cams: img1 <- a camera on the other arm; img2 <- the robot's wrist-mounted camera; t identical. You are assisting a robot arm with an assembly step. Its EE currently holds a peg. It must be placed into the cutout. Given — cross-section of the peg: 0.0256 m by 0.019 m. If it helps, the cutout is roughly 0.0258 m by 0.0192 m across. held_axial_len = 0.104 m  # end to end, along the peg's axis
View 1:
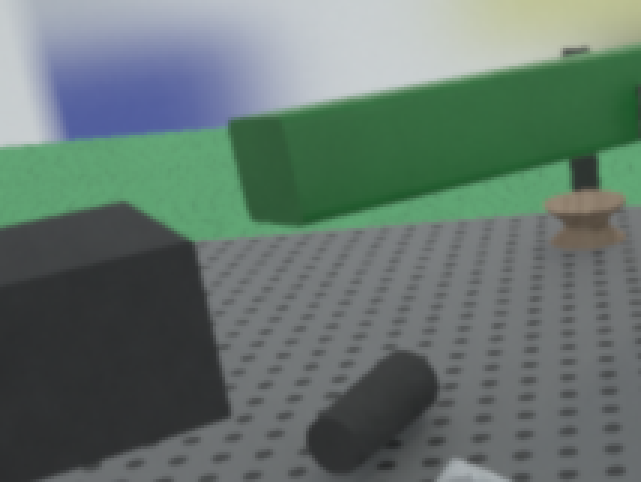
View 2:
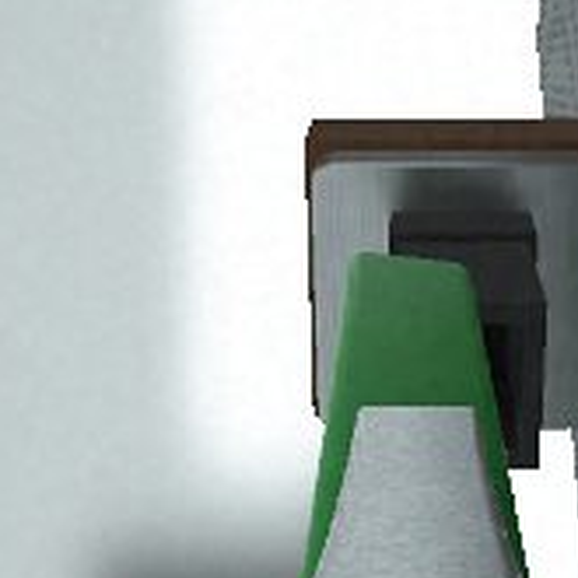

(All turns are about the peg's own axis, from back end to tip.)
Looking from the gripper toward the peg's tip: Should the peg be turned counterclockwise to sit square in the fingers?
yes
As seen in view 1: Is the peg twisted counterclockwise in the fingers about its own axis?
yes
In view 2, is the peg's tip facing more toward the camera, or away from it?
away
